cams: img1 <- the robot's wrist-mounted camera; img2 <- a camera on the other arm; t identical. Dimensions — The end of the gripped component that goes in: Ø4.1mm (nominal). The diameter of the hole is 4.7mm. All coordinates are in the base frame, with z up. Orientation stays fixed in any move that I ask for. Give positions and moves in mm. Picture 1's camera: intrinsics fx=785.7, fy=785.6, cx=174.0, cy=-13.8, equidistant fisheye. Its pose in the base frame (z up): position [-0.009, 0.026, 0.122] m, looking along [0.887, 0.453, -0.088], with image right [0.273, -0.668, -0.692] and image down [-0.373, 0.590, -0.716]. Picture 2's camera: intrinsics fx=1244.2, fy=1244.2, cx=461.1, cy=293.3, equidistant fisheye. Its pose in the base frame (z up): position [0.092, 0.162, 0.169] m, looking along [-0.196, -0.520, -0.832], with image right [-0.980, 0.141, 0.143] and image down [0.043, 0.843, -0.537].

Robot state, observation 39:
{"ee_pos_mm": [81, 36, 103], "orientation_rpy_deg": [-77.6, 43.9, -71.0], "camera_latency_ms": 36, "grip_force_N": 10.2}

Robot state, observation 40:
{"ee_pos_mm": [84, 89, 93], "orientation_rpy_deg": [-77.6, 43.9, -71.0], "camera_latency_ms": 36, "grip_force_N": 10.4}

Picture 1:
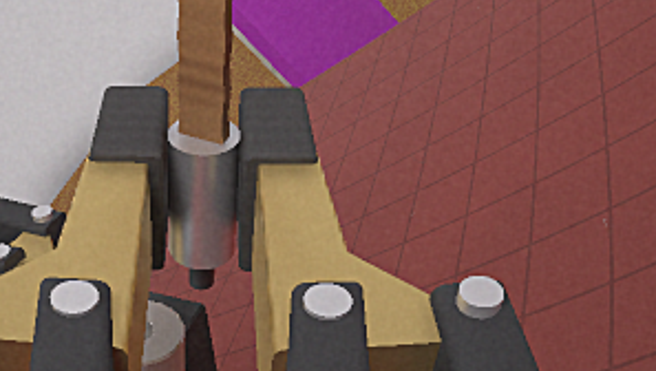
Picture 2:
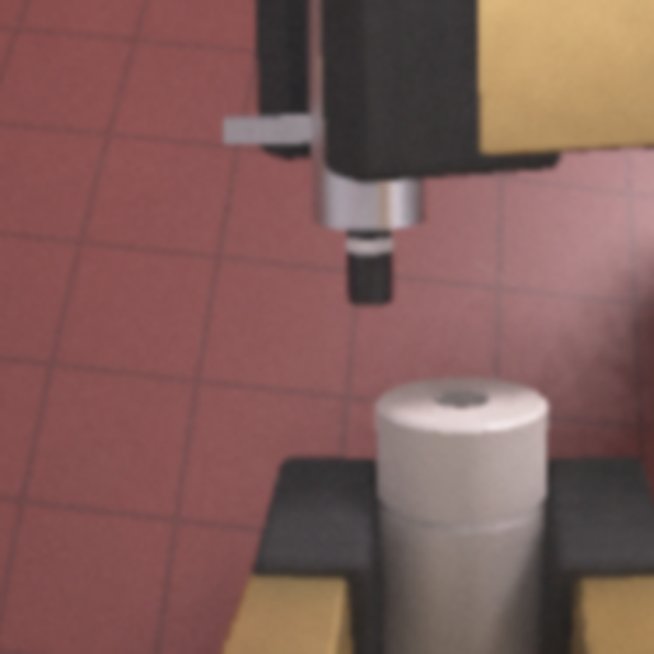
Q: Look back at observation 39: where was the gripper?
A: [81, 36, 103]

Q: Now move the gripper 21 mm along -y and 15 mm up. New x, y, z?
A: [84, 68, 108]

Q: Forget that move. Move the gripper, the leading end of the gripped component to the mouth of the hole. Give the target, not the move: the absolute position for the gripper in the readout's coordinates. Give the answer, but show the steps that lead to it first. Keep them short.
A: Now at [84, 89, 93]
Move by [-7, 11, 1]
x: 84 - 7 = 77
y: 89 + 11 = 100
z: 93 + 1 = 94
So: [77, 100, 94]
